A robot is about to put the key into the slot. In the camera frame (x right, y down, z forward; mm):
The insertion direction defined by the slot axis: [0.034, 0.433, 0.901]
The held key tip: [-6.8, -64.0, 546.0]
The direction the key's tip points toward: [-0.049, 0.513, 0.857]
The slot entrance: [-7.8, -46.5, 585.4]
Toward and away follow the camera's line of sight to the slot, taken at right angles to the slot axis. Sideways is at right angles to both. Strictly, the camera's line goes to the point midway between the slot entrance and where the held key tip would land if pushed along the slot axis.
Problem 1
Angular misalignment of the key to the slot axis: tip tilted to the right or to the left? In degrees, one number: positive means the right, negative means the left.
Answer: -5

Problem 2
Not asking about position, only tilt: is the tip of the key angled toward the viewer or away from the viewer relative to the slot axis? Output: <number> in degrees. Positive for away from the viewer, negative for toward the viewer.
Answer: -5

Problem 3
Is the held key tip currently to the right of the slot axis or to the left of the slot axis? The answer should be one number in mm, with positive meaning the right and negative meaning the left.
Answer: 2

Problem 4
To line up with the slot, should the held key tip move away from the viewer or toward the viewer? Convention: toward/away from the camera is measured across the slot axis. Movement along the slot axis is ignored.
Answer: away
